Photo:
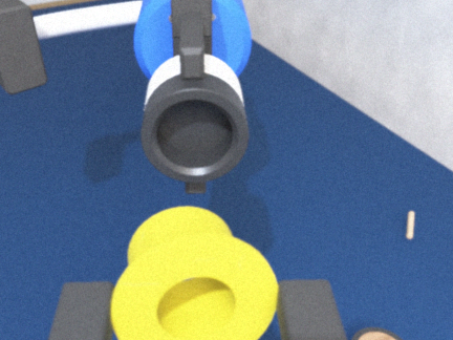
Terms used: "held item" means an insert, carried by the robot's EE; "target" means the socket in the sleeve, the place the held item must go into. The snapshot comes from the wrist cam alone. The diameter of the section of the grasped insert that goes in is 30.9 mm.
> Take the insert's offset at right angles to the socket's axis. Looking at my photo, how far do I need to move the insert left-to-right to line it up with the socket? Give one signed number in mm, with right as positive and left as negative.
+4.4 mm

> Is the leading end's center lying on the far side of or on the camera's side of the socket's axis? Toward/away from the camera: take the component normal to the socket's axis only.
camera's side

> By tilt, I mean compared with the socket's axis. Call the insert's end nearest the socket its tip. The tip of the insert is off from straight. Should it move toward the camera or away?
toward

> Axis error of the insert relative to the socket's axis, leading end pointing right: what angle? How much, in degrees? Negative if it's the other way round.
-9.8

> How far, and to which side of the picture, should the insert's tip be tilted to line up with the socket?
9.8° to the right
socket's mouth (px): (194, 139)
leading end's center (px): (181, 253)
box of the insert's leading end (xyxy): [127, 206, 233, 295]
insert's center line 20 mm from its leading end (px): (193, 299)
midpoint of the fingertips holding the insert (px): (195, 288)
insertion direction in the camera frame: [0.01, -0.59, 0.81]
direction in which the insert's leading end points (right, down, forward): [-0.16, -0.46, 0.87]
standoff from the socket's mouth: 68.6 mm
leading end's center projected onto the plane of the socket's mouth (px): (183, 134)
